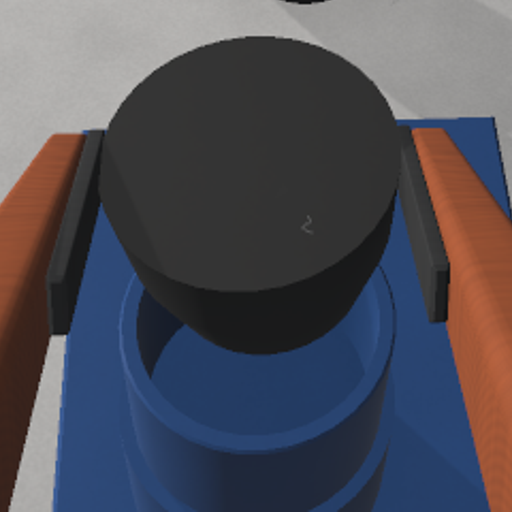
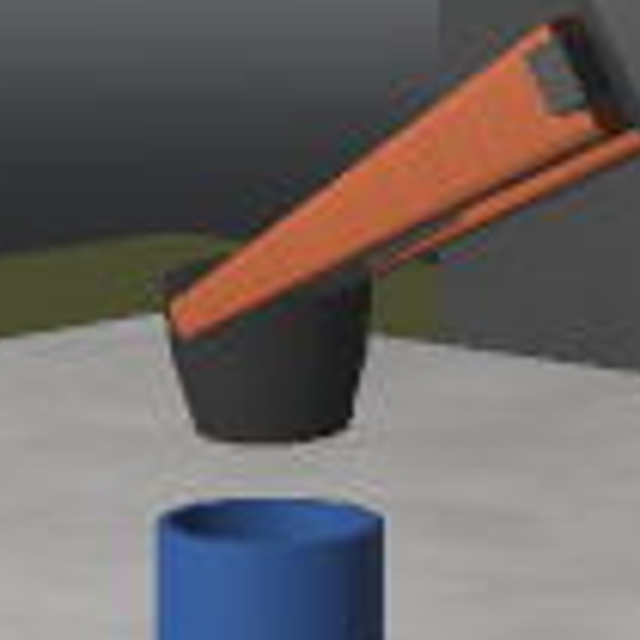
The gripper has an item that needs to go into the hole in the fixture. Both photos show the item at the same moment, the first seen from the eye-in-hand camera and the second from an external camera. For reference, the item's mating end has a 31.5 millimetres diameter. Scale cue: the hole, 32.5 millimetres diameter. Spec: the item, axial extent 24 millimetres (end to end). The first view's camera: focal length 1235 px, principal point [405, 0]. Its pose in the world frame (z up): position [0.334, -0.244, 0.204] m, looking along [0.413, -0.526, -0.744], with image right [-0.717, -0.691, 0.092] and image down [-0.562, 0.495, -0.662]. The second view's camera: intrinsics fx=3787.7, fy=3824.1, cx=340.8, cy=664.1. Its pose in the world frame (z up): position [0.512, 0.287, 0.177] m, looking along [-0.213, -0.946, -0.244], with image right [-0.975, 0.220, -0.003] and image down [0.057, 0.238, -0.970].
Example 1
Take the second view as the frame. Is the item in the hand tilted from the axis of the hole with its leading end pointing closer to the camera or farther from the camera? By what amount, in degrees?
4.8° farther
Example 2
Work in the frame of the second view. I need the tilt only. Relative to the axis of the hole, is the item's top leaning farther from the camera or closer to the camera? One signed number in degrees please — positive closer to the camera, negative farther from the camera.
4.8
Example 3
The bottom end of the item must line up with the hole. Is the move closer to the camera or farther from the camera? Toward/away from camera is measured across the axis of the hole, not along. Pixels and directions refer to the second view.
closer
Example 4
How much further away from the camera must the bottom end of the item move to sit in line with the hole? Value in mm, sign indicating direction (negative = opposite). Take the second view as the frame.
-0.8
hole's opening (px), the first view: [259, 317]
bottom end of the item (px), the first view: [267, 260]
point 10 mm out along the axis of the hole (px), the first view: [259, 280]
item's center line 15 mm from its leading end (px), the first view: [257, 197]
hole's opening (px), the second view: [269, 519]
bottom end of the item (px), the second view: [272, 424]
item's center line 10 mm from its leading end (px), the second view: [270, 363]
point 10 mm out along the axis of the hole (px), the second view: [269, 458]
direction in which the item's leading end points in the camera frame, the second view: [0.03, 0.95, 0.32]
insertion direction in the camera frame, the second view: [0.00, 0.97, 0.24]
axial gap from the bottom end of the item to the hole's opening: 15.2 mm
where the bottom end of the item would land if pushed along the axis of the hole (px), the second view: [273, 518]
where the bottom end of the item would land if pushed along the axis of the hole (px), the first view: [266, 318]
